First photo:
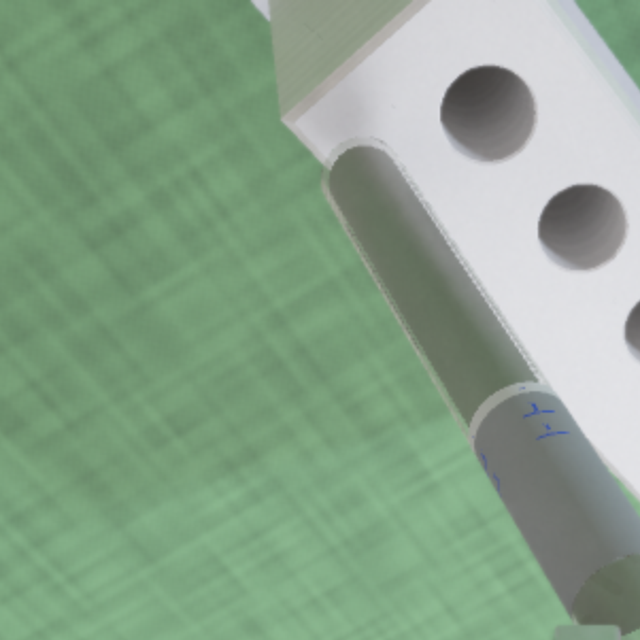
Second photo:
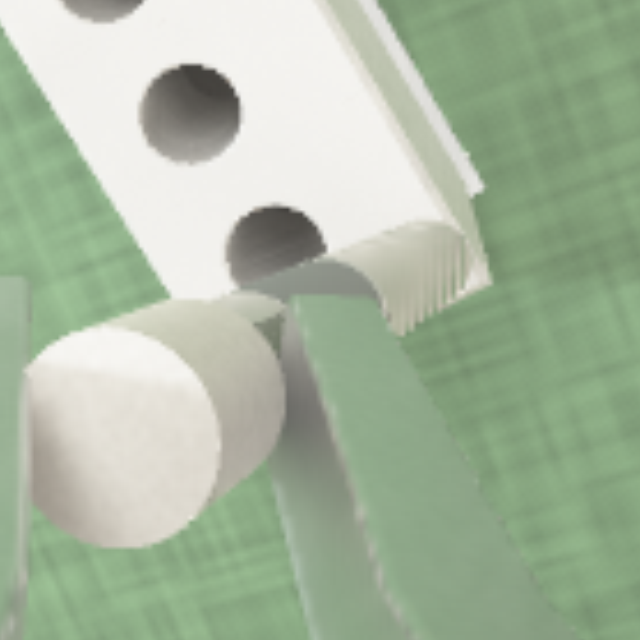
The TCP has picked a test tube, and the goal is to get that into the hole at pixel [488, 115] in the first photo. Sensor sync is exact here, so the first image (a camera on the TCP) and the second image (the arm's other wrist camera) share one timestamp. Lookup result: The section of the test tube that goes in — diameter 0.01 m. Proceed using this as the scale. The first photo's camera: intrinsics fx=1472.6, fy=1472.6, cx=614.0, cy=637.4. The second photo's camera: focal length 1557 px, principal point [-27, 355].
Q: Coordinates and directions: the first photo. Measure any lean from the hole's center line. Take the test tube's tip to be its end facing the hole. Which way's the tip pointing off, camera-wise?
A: Toward the camera.
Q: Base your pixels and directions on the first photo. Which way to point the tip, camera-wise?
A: Away from the camera.
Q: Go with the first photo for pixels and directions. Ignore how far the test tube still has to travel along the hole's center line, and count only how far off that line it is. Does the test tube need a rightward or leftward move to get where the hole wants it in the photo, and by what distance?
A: Rightward, 17 mm
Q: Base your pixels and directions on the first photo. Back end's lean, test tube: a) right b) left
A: a
